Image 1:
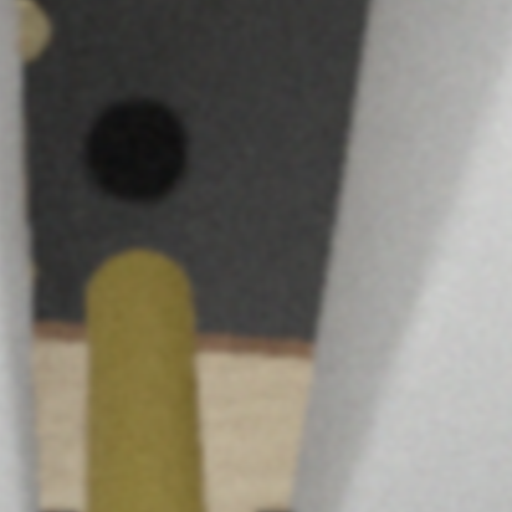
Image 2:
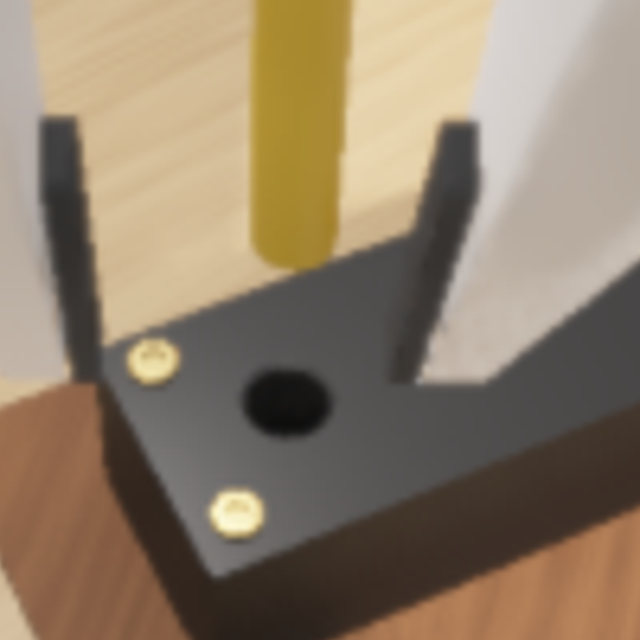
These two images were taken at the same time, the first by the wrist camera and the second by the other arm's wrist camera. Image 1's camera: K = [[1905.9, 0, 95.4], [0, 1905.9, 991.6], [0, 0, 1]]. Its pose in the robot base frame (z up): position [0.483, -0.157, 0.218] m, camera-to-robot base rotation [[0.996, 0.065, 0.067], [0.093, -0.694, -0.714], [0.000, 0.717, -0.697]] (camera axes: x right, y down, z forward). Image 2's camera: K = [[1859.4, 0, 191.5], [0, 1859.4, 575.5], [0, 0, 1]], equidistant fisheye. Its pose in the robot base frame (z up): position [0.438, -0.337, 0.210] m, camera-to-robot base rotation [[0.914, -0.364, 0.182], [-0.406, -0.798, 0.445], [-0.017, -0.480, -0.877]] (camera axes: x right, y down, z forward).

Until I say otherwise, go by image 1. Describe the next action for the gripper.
It's lined up and straight, so guide it straight in.
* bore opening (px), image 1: [137, 155]
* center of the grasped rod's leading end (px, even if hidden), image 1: [139, 298]
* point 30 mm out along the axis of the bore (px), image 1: [142, 301]
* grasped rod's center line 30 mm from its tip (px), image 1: [145, 485]
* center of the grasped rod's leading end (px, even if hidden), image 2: [293, 242]
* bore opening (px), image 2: [287, 400]
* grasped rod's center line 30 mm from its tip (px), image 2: [301, 32]
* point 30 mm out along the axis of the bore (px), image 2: [295, 234]
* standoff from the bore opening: 29.1 mm
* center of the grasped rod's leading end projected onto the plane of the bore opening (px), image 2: [285, 402]
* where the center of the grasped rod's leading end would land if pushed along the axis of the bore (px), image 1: [134, 157]
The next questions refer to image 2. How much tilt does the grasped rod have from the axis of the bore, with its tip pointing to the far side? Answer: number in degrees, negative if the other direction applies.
-0.1
